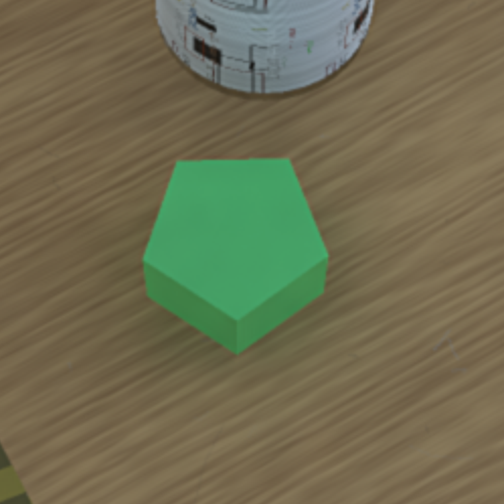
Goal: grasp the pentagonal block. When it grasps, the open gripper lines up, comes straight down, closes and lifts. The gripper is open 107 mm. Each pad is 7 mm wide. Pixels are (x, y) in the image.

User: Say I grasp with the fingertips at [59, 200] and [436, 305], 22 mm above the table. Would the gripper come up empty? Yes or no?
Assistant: No
